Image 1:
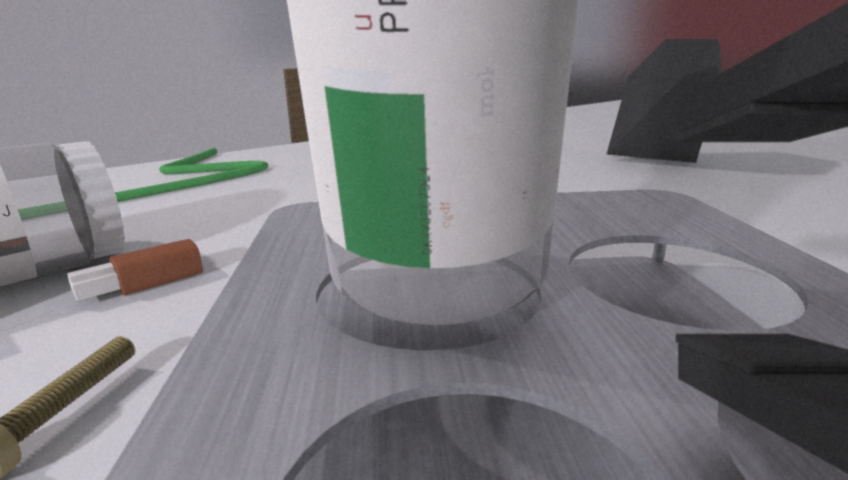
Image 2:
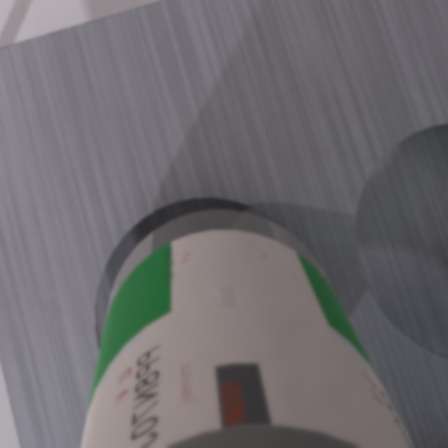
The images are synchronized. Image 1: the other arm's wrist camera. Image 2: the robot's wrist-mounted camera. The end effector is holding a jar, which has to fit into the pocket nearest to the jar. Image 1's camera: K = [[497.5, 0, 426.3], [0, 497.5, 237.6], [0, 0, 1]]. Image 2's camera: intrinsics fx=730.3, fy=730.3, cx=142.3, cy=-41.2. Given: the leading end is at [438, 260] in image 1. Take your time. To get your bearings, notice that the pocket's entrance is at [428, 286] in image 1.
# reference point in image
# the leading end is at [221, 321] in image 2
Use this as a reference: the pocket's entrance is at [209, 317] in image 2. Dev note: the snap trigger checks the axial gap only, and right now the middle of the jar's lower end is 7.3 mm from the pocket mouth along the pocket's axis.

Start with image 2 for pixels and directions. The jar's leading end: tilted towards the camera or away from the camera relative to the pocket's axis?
Towards
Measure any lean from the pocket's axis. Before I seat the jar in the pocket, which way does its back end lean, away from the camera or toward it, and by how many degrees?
Away from the camera, by 9 degrees.
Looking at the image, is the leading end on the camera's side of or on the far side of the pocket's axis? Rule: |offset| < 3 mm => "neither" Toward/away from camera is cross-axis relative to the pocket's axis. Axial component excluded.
neither
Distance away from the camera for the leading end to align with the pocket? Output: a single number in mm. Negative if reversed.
1
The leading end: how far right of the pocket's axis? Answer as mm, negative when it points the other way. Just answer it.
3
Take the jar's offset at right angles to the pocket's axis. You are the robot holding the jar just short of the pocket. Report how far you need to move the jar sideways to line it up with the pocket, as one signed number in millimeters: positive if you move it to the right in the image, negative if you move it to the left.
-3 mm
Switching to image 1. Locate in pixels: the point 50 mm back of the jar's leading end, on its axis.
[433, 59]
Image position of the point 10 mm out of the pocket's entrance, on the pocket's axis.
[428, 252]
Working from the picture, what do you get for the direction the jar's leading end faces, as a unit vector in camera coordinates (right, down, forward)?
[0.03, 0.86, 0.50]
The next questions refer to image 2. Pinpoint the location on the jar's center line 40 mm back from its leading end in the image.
[235, 422]
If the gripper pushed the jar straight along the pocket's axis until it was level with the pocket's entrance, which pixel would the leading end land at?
[219, 312]
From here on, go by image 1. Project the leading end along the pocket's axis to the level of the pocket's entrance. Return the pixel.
[438, 285]
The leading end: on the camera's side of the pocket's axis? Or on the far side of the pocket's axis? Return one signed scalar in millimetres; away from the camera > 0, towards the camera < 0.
1
